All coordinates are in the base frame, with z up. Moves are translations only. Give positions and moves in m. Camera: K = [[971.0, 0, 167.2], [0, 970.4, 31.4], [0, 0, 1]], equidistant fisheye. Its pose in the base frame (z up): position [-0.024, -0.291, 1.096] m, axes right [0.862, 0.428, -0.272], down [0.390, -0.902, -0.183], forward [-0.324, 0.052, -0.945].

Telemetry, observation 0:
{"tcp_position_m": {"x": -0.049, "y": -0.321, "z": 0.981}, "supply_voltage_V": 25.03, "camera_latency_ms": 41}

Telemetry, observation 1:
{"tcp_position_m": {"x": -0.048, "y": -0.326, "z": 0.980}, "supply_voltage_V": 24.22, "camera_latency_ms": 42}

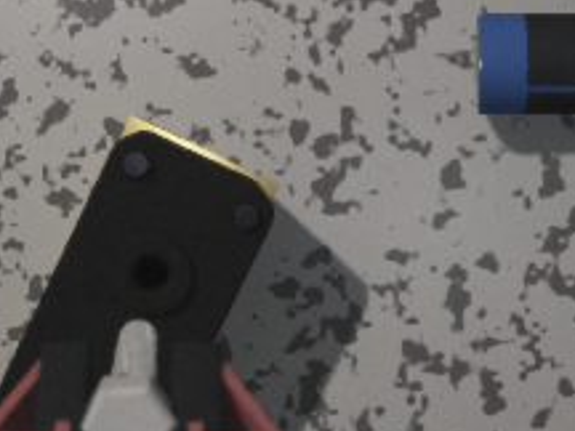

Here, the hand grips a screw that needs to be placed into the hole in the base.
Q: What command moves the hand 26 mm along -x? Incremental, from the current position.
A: {"x": -0.026, "y": 0.000, "z": 0.000}

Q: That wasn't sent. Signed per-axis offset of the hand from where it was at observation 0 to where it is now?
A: {"x": 0.001, "y": -0.005, "z": -0.001}

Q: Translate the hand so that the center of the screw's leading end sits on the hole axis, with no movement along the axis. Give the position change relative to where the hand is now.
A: {"x": -0.001, "y": 0.003, "z": 0.000}
